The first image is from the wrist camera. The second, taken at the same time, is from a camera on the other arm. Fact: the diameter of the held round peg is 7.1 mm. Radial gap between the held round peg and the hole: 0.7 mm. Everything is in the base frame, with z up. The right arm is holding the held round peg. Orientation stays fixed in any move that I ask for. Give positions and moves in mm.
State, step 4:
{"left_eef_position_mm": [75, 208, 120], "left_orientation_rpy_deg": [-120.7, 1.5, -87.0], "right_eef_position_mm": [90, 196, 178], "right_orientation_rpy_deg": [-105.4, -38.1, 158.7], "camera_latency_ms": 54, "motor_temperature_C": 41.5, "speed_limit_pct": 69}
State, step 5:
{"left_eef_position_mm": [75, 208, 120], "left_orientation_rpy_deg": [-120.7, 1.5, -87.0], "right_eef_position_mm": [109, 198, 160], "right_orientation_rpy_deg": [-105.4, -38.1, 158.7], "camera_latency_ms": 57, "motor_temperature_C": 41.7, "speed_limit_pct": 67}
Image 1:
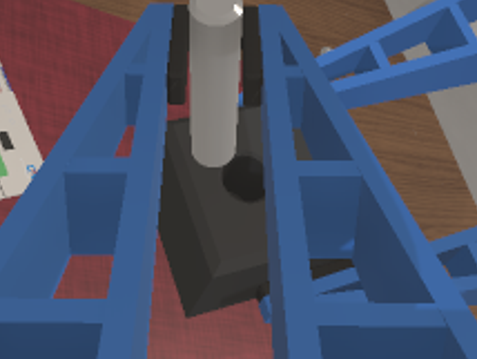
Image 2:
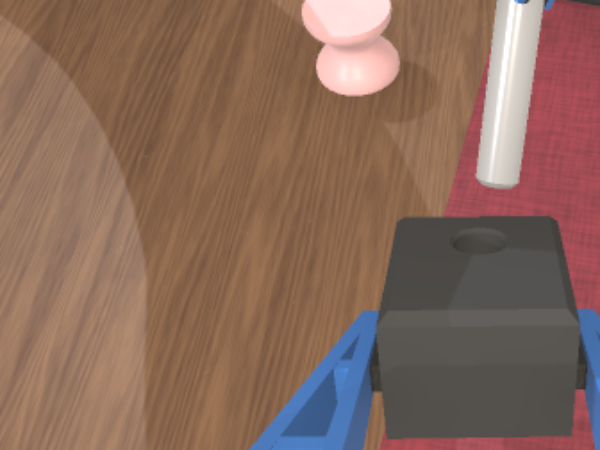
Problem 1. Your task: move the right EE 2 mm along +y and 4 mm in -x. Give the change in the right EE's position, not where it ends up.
[-4, 2, 0]
